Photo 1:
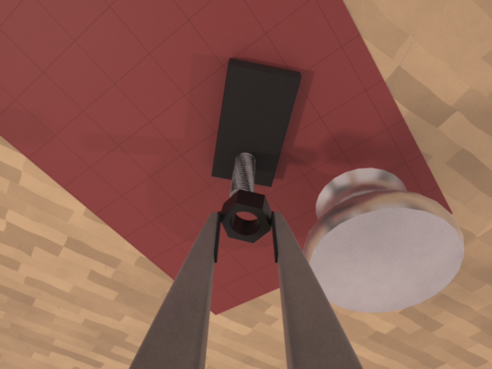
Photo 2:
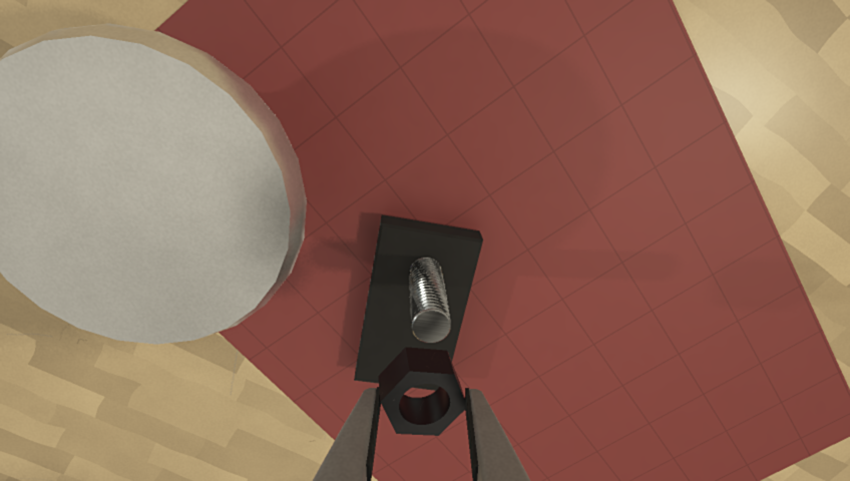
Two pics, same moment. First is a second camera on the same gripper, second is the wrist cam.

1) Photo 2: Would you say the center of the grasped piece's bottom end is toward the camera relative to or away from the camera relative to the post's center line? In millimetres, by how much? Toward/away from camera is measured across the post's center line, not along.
away, 5.6 mm
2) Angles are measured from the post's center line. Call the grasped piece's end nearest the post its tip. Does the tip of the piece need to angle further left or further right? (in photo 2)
Further right
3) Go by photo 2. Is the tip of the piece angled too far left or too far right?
Too far left
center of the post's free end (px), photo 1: (241, 198)
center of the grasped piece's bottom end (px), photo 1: (248, 208)
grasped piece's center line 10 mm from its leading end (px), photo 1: (244, 223)
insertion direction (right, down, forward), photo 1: [0.05, -0.56, 0.83]
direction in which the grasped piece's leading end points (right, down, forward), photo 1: [0.14, -0.55, 0.82]
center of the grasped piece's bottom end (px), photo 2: (419, 378)
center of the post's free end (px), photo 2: (431, 326)
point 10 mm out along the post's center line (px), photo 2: (433, 346)
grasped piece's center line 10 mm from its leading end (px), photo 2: (424, 404)
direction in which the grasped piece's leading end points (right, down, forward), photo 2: [-0.14, -0.38, 0.91]
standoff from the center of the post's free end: 15.5 mm
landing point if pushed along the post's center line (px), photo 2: (417, 344)
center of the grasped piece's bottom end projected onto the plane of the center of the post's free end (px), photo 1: (249, 188)
